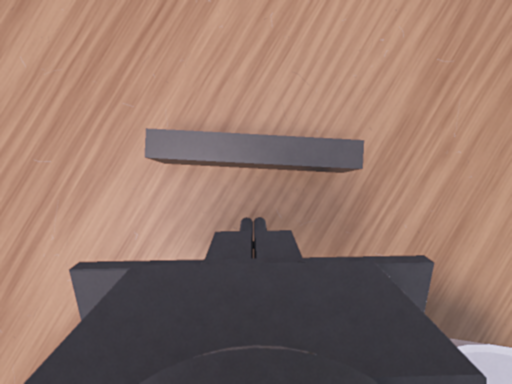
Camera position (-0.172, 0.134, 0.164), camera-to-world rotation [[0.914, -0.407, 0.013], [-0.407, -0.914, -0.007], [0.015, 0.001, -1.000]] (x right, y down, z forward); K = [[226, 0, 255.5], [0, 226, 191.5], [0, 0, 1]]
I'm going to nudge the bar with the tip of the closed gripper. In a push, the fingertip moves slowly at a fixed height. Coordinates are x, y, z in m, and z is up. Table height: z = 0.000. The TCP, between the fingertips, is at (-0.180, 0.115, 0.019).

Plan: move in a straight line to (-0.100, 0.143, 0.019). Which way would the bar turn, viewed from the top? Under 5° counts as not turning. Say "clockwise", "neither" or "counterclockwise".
counterclockwise

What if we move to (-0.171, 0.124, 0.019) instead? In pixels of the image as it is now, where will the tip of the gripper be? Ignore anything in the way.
(260, 205)

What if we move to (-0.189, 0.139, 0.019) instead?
(225, 194)
